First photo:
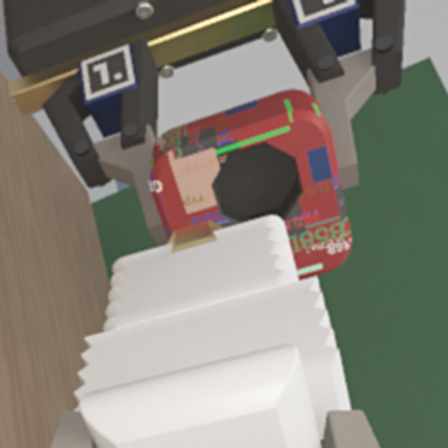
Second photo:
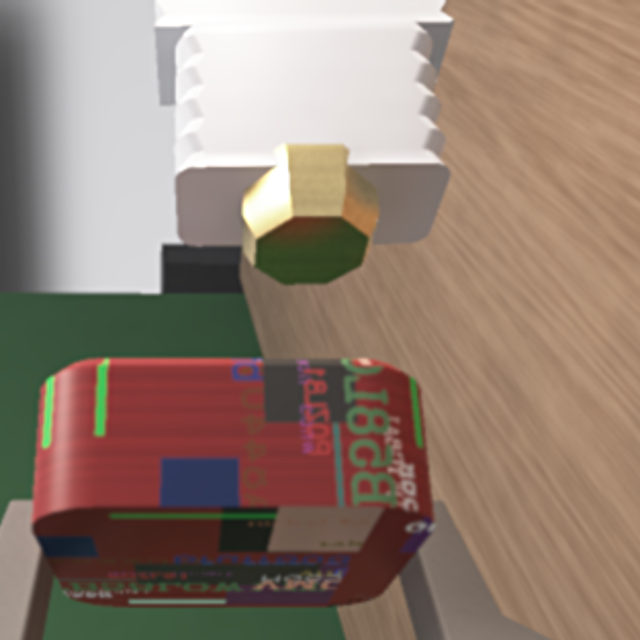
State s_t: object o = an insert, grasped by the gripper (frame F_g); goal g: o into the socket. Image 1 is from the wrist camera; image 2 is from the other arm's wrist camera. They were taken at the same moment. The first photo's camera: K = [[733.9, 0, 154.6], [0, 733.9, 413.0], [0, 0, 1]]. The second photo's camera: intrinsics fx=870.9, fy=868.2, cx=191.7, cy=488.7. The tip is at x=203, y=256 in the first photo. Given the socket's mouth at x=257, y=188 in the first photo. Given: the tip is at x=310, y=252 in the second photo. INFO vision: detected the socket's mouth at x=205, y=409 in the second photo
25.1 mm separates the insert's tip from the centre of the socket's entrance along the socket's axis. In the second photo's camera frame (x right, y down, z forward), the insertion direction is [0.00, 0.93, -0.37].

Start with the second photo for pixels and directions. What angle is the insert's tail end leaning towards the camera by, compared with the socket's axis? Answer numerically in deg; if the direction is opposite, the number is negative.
0
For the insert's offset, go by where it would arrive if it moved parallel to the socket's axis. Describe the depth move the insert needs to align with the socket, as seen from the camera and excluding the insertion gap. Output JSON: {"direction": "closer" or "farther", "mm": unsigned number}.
{"direction": "closer", "mm": 2.5}
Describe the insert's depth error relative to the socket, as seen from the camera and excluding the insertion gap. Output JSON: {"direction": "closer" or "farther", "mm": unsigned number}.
{"direction": "farther", "mm": 2.5}
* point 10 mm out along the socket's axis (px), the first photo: x=260, y=204
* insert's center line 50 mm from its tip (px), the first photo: x=209, y=390
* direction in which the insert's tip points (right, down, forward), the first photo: [0.03, -0.63, 0.78]
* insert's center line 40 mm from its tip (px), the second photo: x=297, y=41
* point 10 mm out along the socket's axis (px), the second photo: x=205, y=341
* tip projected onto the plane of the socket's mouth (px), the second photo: x=319, y=413
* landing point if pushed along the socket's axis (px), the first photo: x=200, y=210
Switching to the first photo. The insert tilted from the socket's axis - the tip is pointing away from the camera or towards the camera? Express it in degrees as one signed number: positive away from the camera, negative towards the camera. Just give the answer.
0
